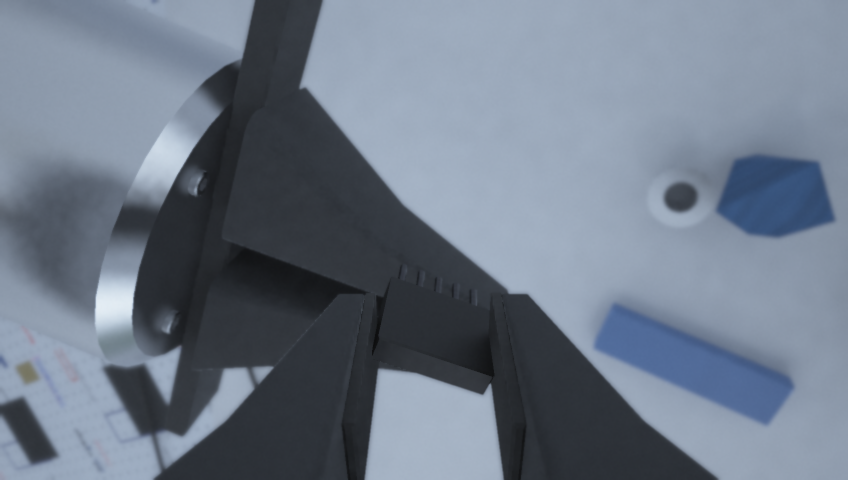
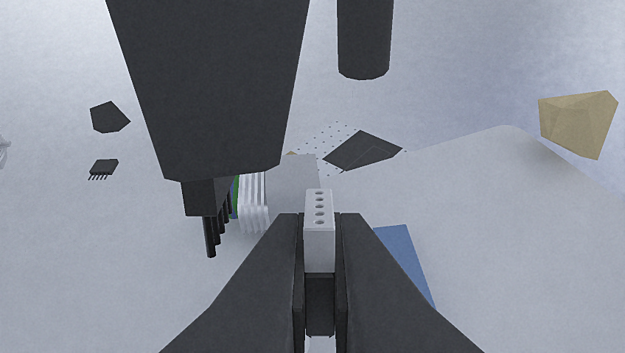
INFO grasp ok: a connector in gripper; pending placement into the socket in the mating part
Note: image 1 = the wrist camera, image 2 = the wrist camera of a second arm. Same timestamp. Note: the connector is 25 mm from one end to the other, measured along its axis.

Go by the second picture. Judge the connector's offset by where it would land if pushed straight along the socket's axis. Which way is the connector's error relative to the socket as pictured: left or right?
Left
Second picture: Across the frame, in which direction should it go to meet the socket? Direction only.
right
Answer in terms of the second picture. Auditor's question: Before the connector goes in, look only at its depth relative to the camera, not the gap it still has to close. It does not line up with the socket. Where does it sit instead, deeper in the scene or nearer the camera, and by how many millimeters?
Nearer the camera, 10 mm
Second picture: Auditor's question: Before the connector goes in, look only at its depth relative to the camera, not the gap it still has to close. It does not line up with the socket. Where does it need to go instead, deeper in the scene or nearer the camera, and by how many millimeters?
Deeper in the scene, 10 mm
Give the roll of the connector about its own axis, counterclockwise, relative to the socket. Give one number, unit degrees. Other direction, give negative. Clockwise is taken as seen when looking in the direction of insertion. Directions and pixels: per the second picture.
0.5
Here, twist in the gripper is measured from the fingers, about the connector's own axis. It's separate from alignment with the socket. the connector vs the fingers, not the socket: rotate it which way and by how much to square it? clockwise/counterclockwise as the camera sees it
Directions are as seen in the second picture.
counterclockwise, 21.0°
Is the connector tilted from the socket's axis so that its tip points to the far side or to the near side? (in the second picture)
far side
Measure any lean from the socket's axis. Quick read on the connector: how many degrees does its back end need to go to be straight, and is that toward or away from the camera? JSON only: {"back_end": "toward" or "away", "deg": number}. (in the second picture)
{"back_end": "away", "deg": 3.2}
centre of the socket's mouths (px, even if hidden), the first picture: (462, 358)
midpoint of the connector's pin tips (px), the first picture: (438, 279)
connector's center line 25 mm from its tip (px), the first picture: (432, 367)
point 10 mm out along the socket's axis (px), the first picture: (465, 392)
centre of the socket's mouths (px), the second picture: (319, 205)
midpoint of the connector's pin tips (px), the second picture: (221, 231)
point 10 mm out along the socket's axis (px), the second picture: (318, 157)
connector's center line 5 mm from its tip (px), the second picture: (218, 205)
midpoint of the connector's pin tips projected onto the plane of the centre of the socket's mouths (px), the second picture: (221, 235)
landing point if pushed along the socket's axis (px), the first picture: (438, 277)
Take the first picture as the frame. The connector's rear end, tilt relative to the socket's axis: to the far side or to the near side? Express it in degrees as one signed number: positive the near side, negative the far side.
1.4
